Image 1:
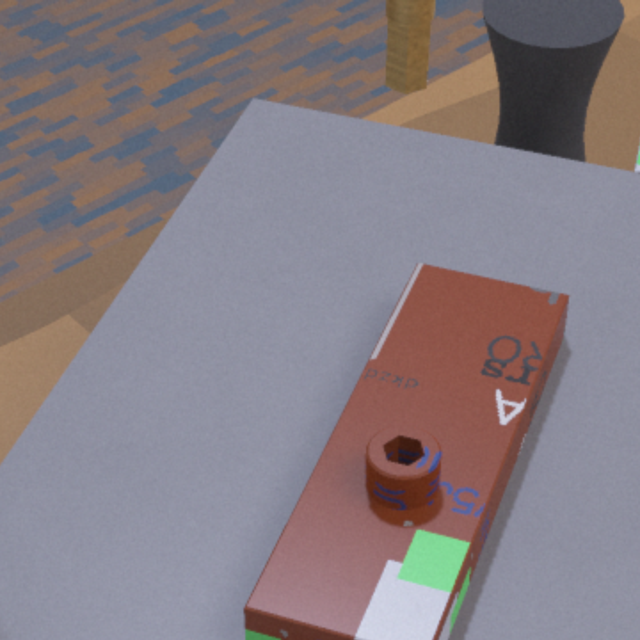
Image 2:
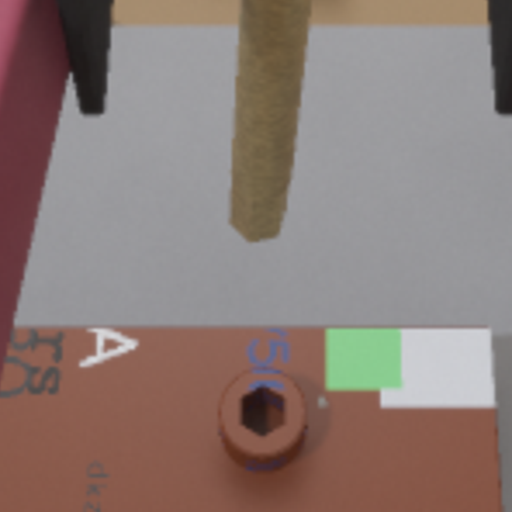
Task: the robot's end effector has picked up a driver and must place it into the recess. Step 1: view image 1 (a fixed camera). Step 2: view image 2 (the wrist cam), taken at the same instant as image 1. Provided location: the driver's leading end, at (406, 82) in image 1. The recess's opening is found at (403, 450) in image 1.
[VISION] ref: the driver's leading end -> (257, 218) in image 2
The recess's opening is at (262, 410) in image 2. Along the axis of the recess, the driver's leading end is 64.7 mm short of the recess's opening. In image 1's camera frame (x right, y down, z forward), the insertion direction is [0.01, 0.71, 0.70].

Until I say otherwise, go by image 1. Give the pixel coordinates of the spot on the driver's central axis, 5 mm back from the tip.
(408, 48)

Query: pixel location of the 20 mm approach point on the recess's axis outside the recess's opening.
(407, 351)

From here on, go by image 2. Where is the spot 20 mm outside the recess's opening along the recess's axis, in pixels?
(259, 358)

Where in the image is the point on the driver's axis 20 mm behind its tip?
(265, 122)

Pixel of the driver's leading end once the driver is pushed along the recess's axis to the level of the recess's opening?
(267, 420)

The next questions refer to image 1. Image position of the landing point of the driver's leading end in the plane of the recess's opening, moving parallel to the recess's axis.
(394, 451)

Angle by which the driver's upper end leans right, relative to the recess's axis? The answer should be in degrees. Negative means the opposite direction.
1.1

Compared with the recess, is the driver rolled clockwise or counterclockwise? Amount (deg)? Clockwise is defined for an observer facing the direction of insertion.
15.8° clockwise

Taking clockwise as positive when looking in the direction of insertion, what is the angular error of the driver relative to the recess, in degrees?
15.8°

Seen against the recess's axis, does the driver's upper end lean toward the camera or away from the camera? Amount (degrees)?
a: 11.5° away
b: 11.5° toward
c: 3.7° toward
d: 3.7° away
c

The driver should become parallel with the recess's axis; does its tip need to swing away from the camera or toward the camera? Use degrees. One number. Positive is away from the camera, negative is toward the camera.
-3.7

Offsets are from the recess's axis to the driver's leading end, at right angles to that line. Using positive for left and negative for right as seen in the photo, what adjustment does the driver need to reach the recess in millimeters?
-1.3 mm

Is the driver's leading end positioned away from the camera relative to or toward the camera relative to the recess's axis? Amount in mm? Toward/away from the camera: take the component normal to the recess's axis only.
0.2 mm toward

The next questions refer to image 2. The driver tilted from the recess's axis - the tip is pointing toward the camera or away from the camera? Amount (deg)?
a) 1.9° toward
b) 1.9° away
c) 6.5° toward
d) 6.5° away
a

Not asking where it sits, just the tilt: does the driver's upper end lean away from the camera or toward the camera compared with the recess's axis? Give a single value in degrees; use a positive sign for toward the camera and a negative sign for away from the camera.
-1.9
